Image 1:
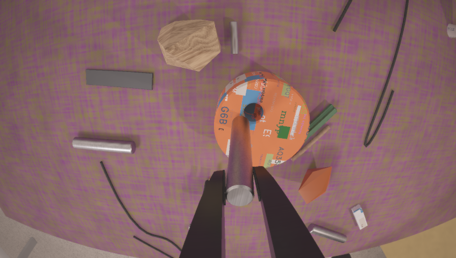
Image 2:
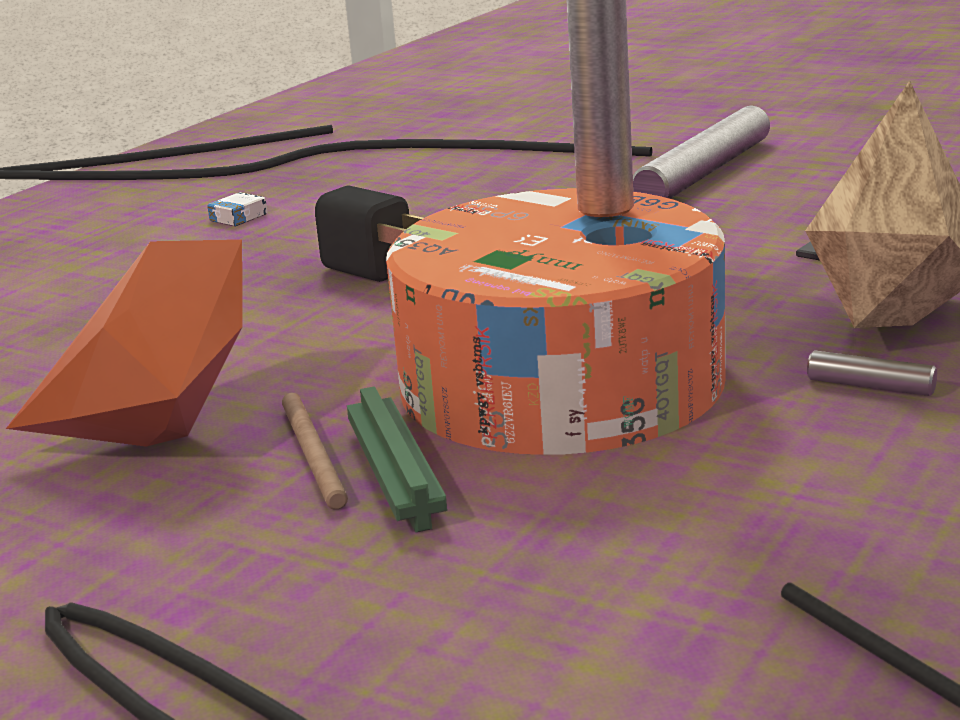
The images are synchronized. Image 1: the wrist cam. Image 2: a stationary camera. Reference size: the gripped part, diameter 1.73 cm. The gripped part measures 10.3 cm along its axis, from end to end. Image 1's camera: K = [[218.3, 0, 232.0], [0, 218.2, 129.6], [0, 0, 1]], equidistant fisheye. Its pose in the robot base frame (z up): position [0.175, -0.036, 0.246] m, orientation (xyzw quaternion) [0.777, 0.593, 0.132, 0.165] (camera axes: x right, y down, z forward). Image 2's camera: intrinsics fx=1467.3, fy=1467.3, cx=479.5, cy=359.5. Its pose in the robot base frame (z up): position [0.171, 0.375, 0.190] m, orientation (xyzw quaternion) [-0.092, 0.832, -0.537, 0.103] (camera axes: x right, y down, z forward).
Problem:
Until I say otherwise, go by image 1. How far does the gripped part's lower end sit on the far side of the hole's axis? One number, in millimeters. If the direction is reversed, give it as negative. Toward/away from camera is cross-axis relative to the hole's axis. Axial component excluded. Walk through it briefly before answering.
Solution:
Image 1: tip at (240, 123), hole at (253, 113)
Image 2: tip at (605, 210), hole at (618, 232)
Let g be the gap along the axis, d the offset away from image 1's camera, and s the offset to the right in image 1
s ≈ -14.6 mm
In image 1 it looks 6.2 mm out along the axis: 0.36 g + 0.93 d + 0.09 s = 6.2
In image 2 it looks 6.8 mm out along the axis: 0.94 g + 0.08 d - 0.32 s = 6.8
Solving: g = 1.6 mm, d = 7.4 mm
Answer: 7.4
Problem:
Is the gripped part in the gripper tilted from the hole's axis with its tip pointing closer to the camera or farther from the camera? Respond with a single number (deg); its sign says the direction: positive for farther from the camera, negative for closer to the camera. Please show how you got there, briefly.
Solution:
If it were straight, the gripped part would be seen about 23° from end-on
It's seen about 24° from end-on
Its rear end leans 24 - 23 = 1° farther from the camera, so its tip points closer to the camera
Answer: -1
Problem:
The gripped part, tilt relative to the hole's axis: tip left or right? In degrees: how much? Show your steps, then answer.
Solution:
Tip at (240, 123)
50 mm back along its center line: (240, 149)
If it were straight, that would be at (243, 148)
The difference has a component of 3.4 px left
At about 1.28 px/mm, that's 3.4 / 1.28 = 2.7 mm
Its rear end leans asin(2.7 / 50) = 3° that way, so its tip points right
Answer: 3 degrees right
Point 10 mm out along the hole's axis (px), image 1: (254, 116)
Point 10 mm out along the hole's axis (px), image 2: (617, 200)
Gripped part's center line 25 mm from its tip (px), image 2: (602, 130)
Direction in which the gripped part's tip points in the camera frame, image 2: [0.07, 0.93, 0.35]
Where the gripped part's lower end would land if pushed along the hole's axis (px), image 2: (606, 215)
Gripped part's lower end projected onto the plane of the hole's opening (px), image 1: (240, 122)
